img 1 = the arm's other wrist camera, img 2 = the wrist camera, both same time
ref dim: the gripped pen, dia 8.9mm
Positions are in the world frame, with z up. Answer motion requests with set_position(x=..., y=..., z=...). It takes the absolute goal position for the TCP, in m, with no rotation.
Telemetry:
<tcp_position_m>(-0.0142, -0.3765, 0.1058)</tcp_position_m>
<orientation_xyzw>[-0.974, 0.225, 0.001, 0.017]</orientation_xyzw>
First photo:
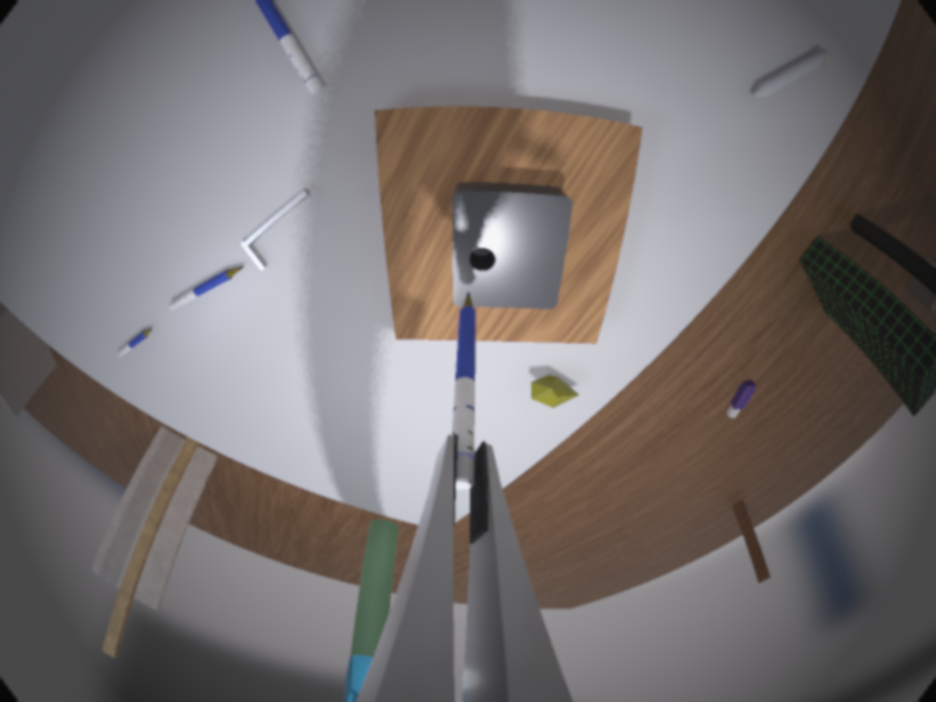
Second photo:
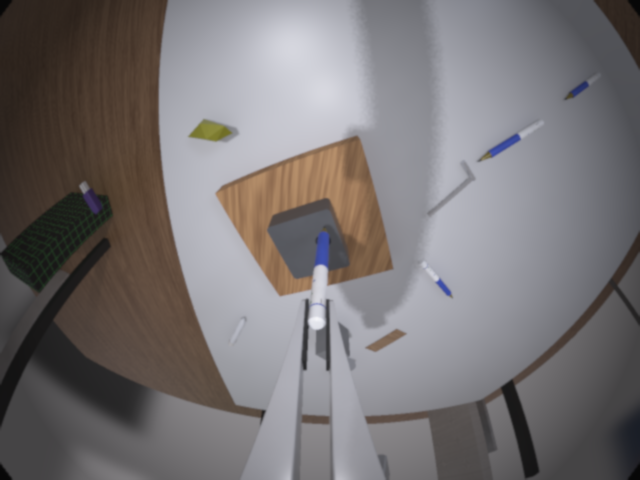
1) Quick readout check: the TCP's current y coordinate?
-0.3765 m
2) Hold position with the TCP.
set_position(x=-0.0142, y=-0.3765, z=0.1058)
